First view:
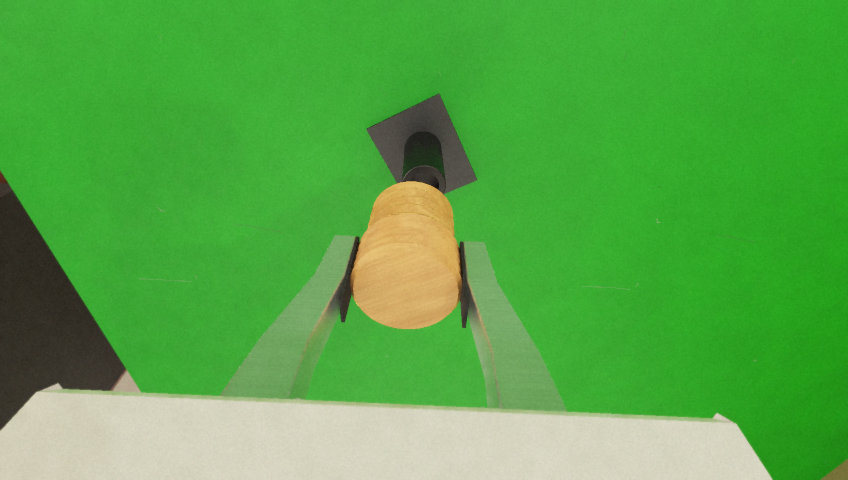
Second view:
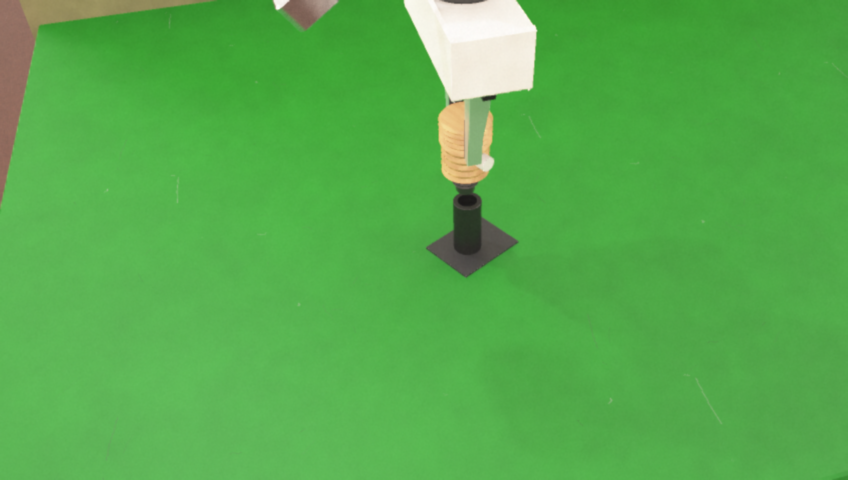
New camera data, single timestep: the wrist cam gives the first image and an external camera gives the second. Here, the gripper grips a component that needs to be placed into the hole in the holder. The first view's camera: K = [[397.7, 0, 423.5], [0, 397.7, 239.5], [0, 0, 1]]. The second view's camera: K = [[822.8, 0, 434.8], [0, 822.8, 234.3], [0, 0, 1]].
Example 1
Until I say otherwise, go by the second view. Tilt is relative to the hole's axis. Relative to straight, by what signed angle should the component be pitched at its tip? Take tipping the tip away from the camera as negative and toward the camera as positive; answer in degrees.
+2°
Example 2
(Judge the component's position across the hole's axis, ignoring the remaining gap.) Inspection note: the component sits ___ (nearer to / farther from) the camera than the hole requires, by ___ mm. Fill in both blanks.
Nearer to, 5.5 mm
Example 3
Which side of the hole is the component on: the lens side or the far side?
the lens side
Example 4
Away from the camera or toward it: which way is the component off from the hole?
toward
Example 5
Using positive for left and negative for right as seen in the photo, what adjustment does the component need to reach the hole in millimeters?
-1.5 mm
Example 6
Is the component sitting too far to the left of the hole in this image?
Yes
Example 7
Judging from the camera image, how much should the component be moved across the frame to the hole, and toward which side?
1.5 mm toward the right
